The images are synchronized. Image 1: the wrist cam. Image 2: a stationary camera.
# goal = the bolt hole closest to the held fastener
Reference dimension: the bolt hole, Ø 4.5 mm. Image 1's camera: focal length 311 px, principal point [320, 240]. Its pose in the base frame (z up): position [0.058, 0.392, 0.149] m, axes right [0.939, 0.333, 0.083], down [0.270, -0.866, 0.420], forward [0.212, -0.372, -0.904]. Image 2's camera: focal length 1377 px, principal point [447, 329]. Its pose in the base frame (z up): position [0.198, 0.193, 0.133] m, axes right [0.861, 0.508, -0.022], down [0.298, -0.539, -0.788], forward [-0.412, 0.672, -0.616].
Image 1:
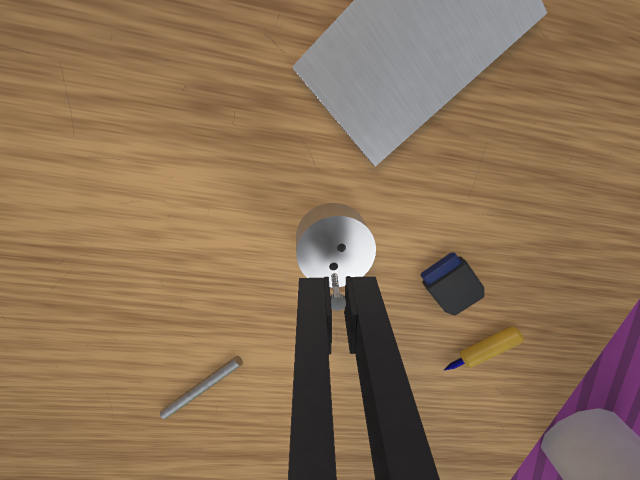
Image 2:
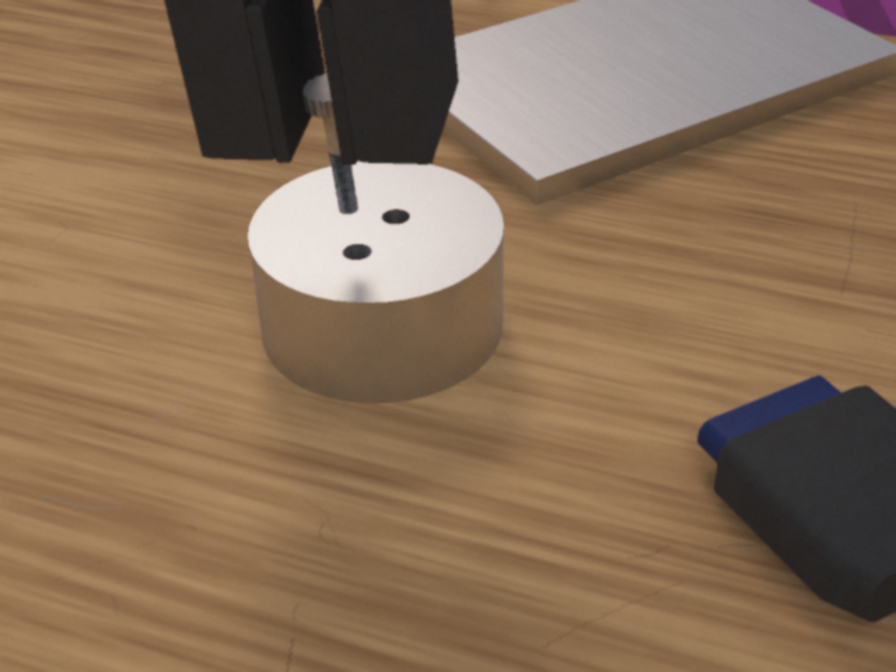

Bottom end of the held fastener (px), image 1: [334, 275]
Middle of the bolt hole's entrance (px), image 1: [333, 266]
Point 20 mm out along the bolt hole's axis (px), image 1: [339, 289]
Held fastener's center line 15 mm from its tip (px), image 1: [336, 296]
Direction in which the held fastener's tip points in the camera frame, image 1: [-0.03, -0.48, 0.88]
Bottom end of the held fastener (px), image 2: [348, 209]
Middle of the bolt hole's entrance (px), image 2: [357, 251]
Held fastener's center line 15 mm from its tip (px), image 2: [333, 119]
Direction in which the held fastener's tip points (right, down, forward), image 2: [0.09, 0.75, 0.65]
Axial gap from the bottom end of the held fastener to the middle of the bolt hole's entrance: 7.5 mm
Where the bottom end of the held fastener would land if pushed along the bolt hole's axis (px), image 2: [352, 253]
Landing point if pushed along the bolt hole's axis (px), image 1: [332, 267]
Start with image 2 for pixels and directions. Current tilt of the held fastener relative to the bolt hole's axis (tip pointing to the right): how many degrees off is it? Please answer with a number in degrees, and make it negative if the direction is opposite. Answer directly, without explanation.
+4
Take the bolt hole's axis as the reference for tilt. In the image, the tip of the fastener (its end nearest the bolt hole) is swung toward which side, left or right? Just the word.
right
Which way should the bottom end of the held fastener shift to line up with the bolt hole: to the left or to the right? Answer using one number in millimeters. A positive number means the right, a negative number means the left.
+0.7
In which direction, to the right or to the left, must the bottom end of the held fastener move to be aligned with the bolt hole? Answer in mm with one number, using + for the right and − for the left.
+0.7
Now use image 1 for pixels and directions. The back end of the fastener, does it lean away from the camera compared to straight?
Yes
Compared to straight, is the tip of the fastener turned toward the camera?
Yes
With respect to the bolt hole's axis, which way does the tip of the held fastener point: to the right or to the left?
Right
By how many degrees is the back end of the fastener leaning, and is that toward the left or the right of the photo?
4°, toward the left.
